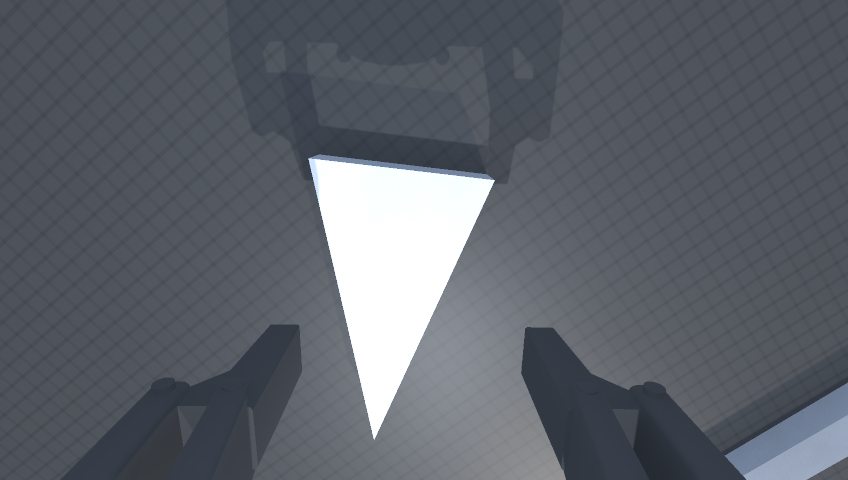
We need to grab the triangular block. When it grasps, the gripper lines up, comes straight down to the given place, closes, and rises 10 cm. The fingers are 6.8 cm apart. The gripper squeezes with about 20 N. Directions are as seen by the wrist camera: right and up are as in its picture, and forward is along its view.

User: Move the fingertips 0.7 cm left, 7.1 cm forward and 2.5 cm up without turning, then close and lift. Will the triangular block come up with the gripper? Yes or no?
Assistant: Yes

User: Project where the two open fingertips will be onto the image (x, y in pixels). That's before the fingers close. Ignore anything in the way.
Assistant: (328, 257) and (473, 259)

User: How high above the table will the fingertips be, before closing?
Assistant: 0.5 cm

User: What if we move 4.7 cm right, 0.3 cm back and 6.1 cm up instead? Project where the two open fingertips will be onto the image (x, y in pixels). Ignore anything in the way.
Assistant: (455, 147) and (680, 152)

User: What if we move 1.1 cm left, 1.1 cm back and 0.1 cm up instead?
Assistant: (250, 355) and (492, 358)
